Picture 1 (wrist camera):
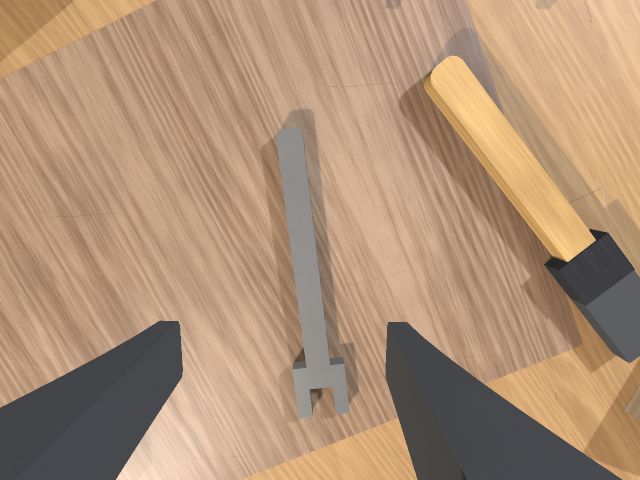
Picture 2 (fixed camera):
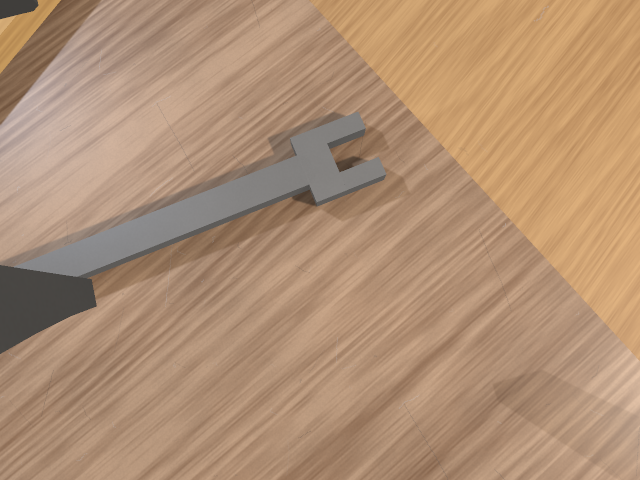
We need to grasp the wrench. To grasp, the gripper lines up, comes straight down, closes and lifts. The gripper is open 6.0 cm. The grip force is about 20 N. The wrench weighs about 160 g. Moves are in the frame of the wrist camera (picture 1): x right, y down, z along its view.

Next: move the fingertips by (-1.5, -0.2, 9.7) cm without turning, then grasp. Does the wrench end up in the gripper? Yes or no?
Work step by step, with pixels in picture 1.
Open fingertips: (220, 292) and (327, 292)
Their height above the table: 0.4 cm
Way in: clear.
The fingers overlap it by 0.4 cm from their tips.
Width at the pads: 1.3 cm
Once gripped, the pads press on it head-on.
Weight: about 160 g
Center of mass: (309, 293), 0.0 cm horizontally from the middle of where it's gripped
The pads can hold that.
Answer: Yes
